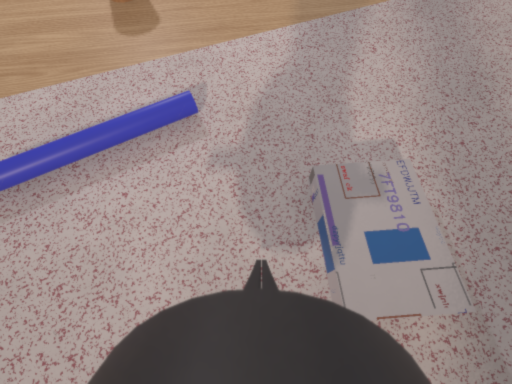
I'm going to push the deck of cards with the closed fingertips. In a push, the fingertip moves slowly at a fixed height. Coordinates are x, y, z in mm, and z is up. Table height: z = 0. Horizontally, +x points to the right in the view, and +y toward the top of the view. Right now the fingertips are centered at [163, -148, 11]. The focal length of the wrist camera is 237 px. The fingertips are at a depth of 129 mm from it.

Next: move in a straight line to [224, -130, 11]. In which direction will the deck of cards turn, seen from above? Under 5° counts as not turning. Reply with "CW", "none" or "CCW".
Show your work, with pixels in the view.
The push goes from [261, 265] to [367, 232].
In the view, it goes mostly right.
The center of mass is at [376, 232].
The push's line passes through the center of mass.
Pushing right, through the center of mass, slides it with almost no turn.
Answer: none
